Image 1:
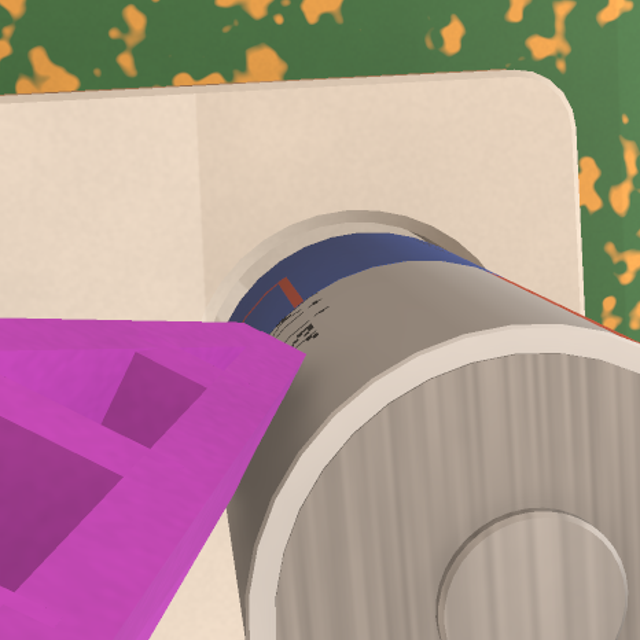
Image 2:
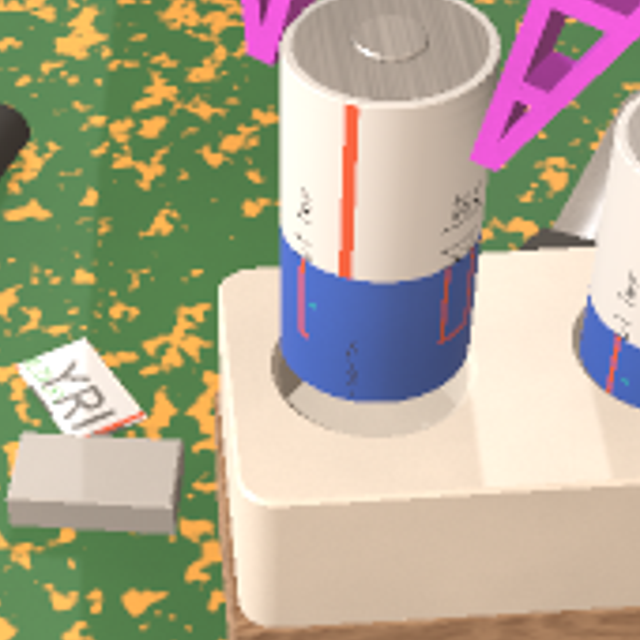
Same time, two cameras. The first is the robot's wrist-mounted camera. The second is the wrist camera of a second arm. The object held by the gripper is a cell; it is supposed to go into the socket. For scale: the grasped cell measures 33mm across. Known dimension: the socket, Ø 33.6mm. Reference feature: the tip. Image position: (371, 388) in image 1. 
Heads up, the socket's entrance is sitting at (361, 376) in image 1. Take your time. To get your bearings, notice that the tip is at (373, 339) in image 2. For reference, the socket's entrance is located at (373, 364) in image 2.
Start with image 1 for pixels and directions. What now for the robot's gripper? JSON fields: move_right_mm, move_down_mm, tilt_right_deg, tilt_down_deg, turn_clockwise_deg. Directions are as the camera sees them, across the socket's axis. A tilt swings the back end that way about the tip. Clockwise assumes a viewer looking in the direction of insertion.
{"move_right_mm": -0.2, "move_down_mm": -0.1, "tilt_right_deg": 0, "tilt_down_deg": 0, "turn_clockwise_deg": 0}
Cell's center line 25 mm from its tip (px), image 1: (416, 447)
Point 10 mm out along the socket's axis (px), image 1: (376, 395)
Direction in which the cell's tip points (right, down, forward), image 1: [-0.27, -0.18, 0.95]
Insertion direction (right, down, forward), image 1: [-0.27, -0.18, 0.95]
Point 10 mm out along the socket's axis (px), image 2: (375, 322)
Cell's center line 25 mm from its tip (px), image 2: (380, 228)
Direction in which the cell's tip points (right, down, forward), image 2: [0.06, 0.68, 0.73]
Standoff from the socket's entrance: 6.0 mm
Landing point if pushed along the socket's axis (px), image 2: (372, 364)
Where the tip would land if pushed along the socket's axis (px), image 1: (363, 377)
